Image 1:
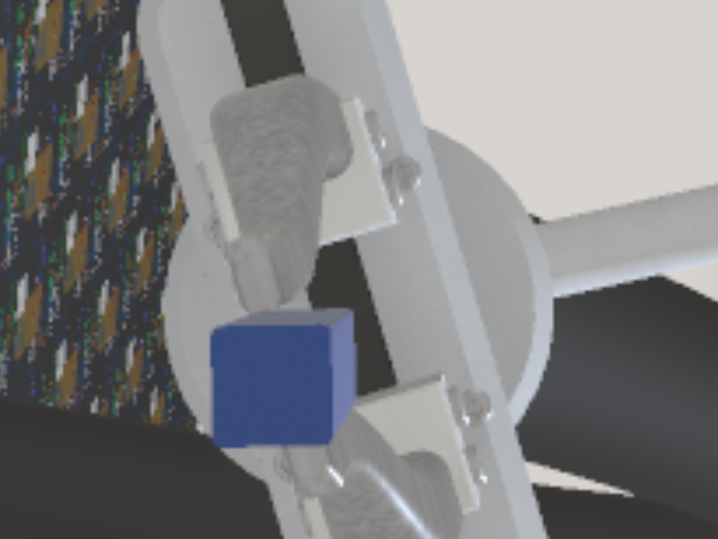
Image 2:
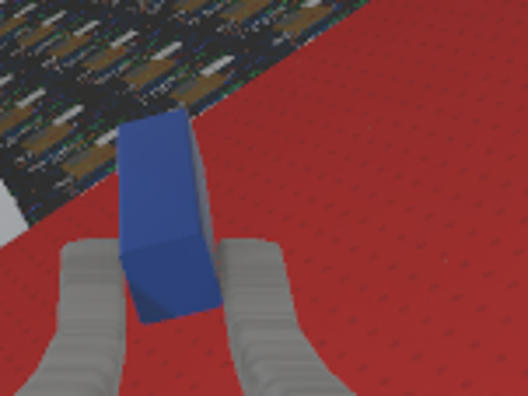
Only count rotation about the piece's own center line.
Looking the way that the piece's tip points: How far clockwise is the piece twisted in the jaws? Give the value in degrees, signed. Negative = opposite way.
-15.7
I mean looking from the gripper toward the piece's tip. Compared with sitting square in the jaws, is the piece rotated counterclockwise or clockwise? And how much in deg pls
15.7 degrees counterclockwise
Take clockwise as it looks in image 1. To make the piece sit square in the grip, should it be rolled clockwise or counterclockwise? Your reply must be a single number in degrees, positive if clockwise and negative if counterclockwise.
-15.7
